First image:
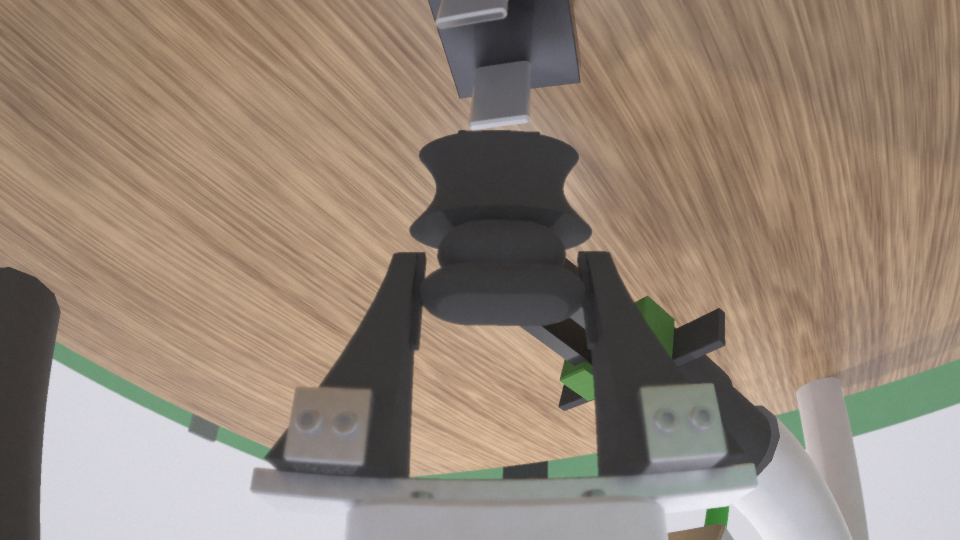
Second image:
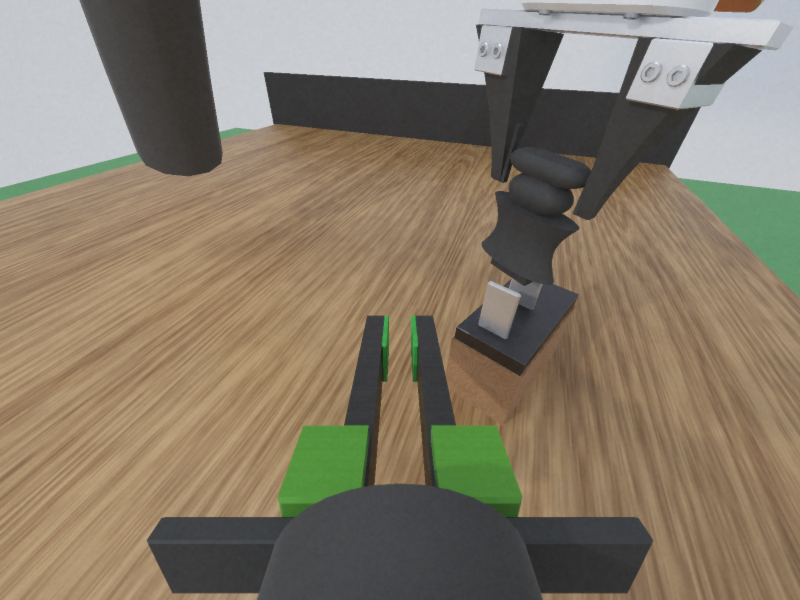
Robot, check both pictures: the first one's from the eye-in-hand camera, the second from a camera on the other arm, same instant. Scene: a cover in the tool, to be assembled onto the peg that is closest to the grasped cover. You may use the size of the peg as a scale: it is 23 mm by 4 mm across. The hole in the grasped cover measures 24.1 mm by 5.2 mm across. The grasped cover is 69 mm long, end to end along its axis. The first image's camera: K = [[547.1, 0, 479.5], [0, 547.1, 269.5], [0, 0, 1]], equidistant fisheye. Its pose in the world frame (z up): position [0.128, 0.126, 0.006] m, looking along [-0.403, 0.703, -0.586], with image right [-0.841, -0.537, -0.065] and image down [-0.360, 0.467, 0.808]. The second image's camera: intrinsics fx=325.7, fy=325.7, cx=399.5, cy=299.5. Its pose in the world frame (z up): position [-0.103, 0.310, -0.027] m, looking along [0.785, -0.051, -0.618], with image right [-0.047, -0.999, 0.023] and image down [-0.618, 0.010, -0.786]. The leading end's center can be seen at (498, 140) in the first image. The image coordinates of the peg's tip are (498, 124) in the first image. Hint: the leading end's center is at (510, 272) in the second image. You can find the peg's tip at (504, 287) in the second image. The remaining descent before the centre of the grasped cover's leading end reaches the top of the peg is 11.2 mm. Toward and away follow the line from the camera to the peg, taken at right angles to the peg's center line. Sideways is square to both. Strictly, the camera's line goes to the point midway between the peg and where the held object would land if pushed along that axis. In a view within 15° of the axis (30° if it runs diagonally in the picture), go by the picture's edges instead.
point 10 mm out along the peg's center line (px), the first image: (497, 142)
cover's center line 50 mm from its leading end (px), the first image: (501, 253)
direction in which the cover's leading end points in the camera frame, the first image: [0.01, -0.79, 0.61]
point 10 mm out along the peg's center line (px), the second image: (507, 274)
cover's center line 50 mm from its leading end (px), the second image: (539, 195)
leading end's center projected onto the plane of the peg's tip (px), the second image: (506, 287)
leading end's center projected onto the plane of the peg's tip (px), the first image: (500, 120)
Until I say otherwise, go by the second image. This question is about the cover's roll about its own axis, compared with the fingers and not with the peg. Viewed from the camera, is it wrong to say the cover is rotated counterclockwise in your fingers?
Yes
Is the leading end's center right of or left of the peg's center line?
right
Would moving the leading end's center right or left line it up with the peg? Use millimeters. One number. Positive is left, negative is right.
+1
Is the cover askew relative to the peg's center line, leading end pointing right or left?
left
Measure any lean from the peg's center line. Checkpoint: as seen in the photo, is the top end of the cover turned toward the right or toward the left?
right
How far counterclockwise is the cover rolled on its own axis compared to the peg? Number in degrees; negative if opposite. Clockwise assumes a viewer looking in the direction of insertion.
-14
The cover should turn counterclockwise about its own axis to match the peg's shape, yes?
yes
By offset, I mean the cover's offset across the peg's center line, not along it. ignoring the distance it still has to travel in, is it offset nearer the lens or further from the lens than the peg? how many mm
further from the lens, 2 mm
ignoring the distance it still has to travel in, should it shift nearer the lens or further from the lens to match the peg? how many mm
nearer the lens, 2 mm
